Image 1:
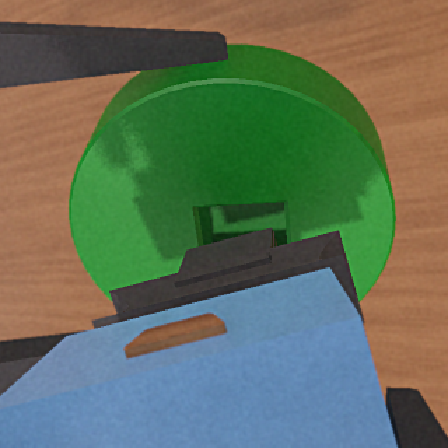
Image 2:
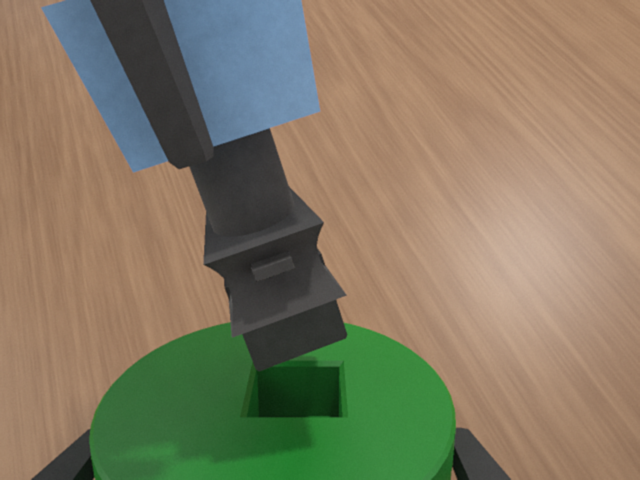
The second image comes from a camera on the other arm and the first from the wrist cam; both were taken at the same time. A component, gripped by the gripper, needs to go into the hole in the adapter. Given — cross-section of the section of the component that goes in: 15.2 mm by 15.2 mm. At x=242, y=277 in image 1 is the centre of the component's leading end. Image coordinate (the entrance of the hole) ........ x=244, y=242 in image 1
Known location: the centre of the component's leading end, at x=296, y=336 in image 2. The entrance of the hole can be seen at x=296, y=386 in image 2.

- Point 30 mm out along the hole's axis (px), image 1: x=234, y=365
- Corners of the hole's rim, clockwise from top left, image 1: x=197, y=209, x=283, y=204, x=289, y=273, x=207, y=278
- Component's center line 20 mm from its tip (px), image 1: x=233, y=330
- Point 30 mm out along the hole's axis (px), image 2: x=293, y=221
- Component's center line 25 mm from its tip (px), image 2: x=247, y=197
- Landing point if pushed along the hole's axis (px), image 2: x=296, y=386
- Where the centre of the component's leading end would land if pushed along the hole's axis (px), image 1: x=244, y=242
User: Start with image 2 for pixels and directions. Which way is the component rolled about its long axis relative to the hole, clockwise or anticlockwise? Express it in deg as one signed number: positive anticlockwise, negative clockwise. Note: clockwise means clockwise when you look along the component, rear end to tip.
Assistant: 11.7
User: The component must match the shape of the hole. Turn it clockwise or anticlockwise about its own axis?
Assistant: Clockwise
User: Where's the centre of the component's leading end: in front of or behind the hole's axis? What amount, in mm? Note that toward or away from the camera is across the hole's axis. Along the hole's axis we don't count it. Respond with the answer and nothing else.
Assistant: 0.0 mm
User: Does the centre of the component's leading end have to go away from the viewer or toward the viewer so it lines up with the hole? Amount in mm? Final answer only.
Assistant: 0.0 mm
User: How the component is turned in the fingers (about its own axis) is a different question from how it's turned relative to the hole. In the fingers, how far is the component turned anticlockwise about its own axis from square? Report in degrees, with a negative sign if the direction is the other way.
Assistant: 16.6
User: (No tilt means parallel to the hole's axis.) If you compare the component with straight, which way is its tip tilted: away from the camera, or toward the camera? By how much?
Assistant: Toward the camera, 1.7 degrees
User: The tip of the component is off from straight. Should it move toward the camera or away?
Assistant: away
